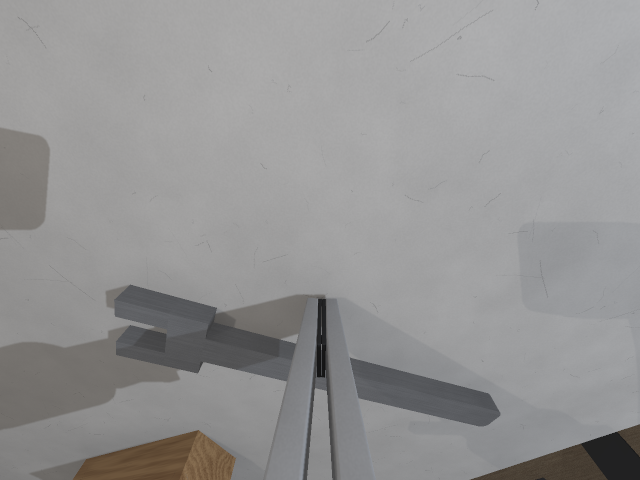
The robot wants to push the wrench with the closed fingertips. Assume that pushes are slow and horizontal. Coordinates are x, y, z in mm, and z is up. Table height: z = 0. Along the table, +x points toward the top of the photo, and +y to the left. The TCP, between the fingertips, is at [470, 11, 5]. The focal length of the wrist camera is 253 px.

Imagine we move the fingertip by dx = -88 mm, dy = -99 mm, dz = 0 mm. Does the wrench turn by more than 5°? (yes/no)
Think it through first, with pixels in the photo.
The push goes from [321, 315] to [466, 411].
In the photo, it goes mostly right.
The center of mass is at [309, 367].
The push's line passes above the center of mass.
Pushing right, above the center of mass, turns it clockwise.
Answer: yes
